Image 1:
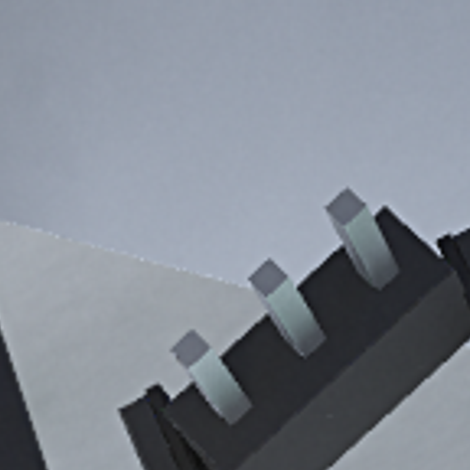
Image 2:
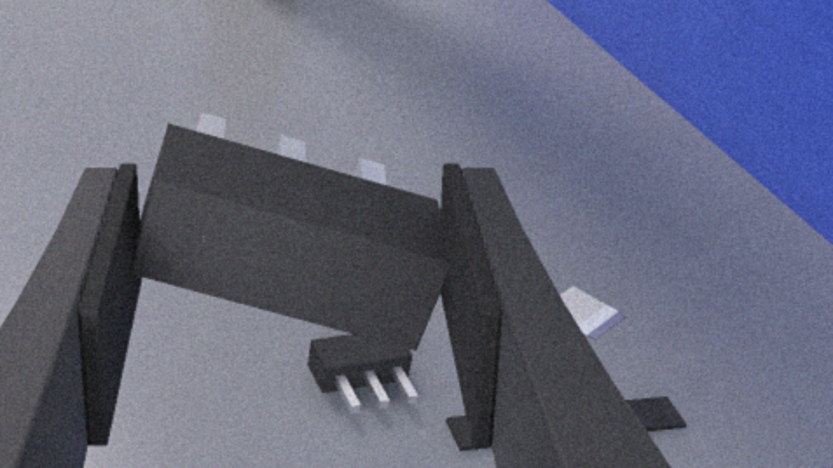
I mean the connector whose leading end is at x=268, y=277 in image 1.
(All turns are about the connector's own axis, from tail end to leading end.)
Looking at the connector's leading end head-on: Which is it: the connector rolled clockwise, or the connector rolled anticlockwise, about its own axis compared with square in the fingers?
Anticlockwise
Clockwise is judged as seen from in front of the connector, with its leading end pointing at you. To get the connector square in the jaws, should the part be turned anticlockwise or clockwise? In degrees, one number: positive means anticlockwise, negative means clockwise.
-17
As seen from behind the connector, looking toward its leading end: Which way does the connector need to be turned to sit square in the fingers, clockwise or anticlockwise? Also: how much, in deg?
Anticlockwise, 17°
